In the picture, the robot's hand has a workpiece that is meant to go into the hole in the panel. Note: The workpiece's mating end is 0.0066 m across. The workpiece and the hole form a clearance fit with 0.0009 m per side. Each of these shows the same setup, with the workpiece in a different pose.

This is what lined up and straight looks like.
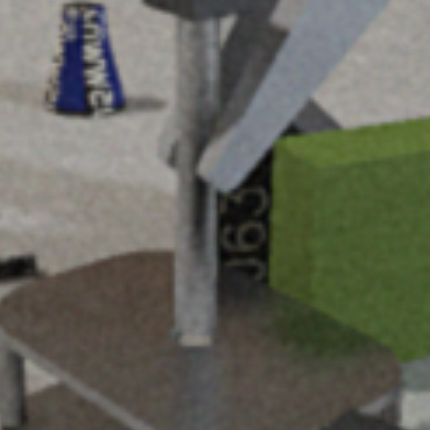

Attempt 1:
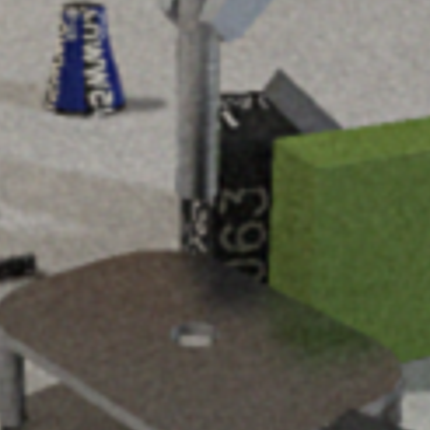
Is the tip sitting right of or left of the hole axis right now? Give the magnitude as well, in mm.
0 mm
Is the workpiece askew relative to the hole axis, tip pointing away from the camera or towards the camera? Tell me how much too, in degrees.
0 degrees

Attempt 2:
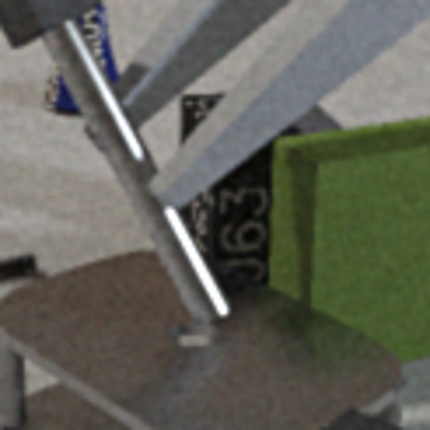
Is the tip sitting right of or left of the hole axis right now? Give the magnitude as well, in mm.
Right, 3 mm
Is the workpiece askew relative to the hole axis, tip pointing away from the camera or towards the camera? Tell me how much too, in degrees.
Towards, 15 degrees

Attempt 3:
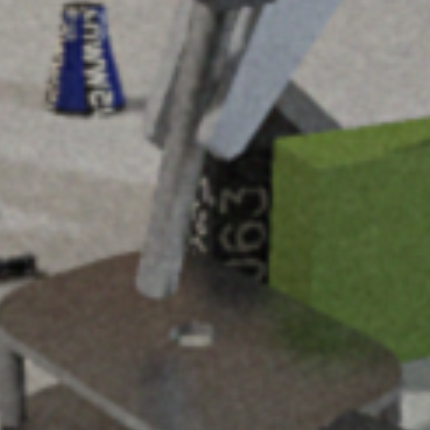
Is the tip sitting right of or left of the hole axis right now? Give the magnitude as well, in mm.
Left, 6 mm
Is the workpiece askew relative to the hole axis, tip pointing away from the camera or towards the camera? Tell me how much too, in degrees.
Away, 10 degrees

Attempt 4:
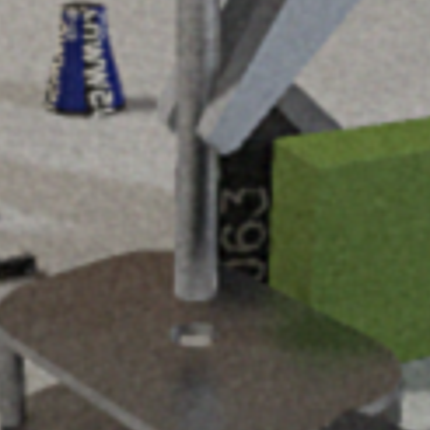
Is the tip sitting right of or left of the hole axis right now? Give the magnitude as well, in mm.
0 mm
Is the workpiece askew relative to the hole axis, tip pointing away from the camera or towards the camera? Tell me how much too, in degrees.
0 degrees
